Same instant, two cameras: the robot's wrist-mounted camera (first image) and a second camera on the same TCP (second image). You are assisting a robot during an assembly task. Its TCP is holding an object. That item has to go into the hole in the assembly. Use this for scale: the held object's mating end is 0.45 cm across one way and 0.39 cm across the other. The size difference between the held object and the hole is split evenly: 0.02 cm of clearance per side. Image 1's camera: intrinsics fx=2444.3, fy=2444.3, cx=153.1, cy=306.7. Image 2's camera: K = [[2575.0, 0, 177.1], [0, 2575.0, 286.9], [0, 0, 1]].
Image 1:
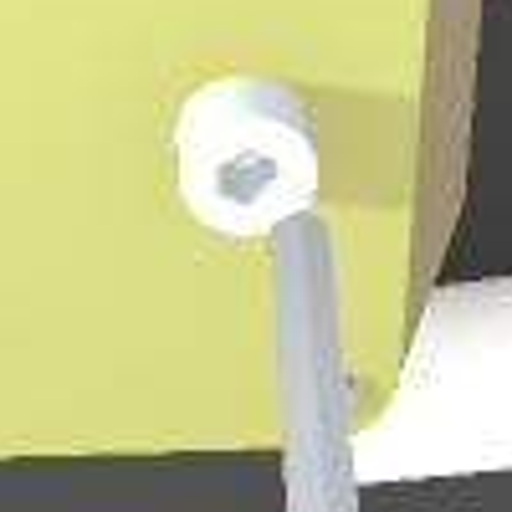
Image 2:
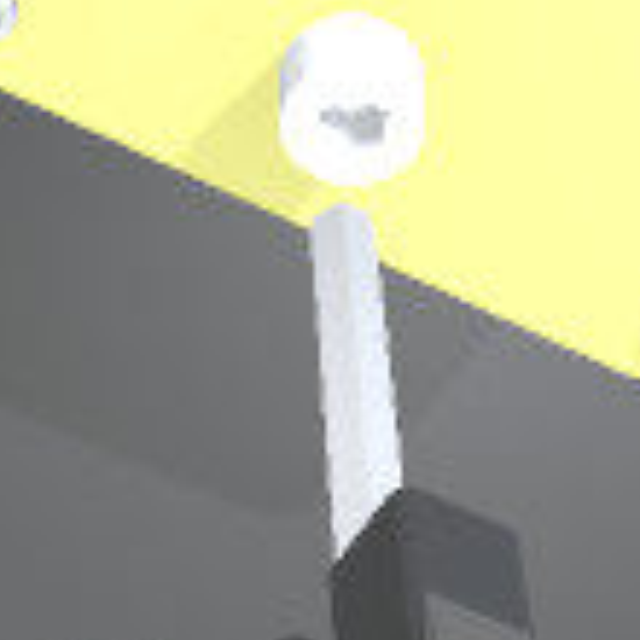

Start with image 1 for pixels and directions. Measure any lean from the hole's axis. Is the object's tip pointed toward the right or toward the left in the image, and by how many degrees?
Toward the right, 3°
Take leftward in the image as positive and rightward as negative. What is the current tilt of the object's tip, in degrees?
-3°
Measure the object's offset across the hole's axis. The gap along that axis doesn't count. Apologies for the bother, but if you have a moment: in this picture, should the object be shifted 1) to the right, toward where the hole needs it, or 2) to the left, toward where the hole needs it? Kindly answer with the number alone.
2
